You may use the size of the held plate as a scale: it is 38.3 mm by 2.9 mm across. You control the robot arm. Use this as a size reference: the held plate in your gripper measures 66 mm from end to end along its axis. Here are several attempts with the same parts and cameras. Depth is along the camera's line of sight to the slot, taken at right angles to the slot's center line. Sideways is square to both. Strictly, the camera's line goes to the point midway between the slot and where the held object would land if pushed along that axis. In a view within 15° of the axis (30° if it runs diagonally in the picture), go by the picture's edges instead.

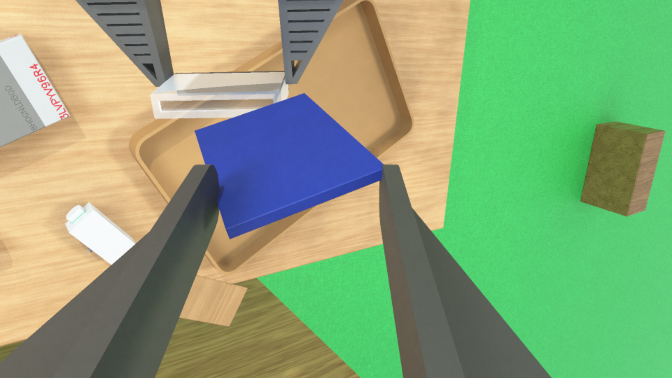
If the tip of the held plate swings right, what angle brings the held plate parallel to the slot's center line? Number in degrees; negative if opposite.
16

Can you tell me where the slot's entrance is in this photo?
[216, 105]

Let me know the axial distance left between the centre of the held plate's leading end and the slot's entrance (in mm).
6.7 mm

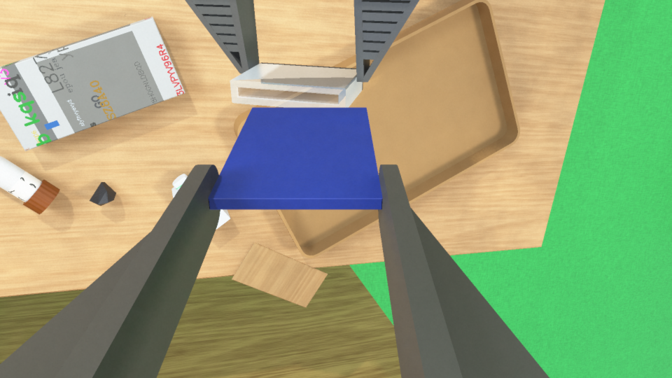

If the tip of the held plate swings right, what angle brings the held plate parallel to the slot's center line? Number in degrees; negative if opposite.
15

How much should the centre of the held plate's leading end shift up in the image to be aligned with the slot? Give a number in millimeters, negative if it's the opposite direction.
0.5

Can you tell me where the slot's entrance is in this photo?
[286, 95]

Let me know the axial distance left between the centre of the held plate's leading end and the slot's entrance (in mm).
13.4 mm

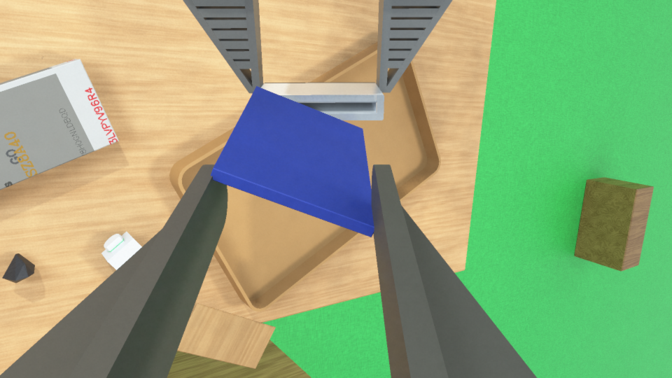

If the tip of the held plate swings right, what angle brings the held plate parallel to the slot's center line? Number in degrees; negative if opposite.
-1

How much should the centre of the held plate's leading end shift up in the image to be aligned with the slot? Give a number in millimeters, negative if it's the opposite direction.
0.5

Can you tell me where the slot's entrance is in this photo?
[319, 107]

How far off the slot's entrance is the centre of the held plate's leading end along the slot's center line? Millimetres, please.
Hard to tell when looking along the axis: probably 0 to 13 mm. A side view would settle it.
